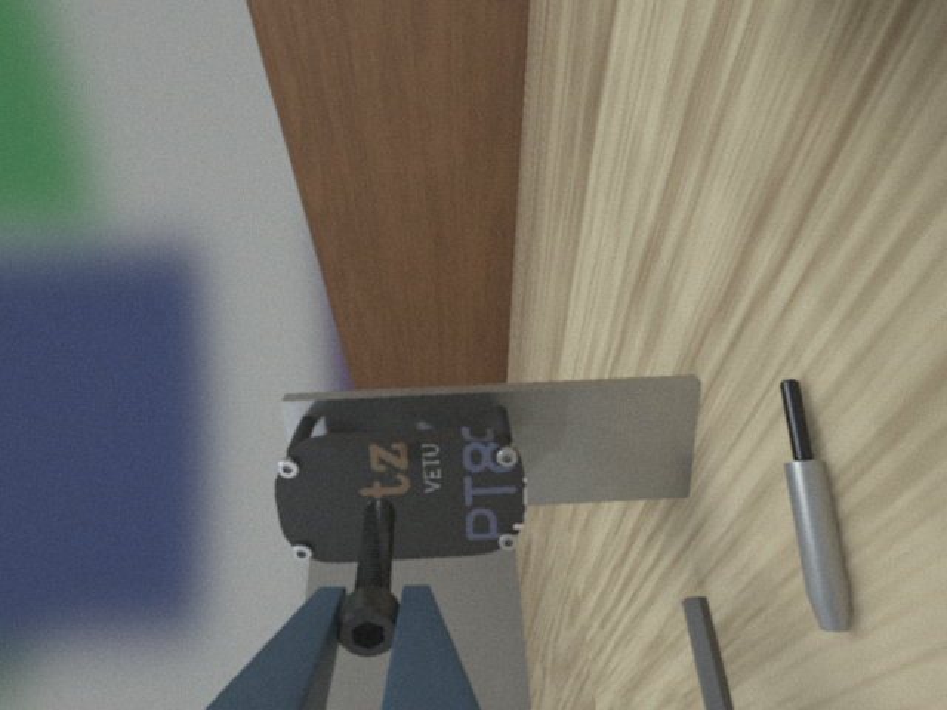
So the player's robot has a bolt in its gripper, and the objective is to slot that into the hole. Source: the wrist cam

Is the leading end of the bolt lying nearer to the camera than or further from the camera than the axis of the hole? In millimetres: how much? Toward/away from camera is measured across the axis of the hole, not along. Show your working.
Tip at (379,510), hole at (380,517)
Gap along the axis ≈ 14.1 mm
Pushed straight in, it lands at (384,480)
Its miss has a component of 37.1 px nearer to the camera
Scale that way ≈ 2.93 px/mm
Offset = 37.1 / 2.93 = 12.7 mm
Final answer: nearer, 12.7 mm

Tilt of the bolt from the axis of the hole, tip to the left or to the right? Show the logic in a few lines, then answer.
Tip at (379,510)
30 mm back along its center line: (372,587)
If it were straight, that would be at (366,593)
The difference has a component of 5.2 px to the right
At about 4.64 px/mm, that's 5.2 / 4.64 = 1.1 mm
Its rear end leans asin(1.1 / 30) = 2° that way, so its tip points to the left
Final answer: left

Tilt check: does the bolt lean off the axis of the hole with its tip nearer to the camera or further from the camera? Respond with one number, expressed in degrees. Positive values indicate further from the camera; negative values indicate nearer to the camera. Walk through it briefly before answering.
If it were straight, the bolt would be seen about 36° from end-on
It's seen about 33° from end-on
Its rear end leans 36 - 33 = 3° nearer to the camera, so its tip points further from the camera
Final answer: 3

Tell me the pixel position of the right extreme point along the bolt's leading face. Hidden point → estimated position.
(394,512)

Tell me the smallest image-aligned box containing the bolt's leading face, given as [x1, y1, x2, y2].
[365, 497, 394, 522]

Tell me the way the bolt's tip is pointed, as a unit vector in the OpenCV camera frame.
[-0.09, -0.32, 0.94]
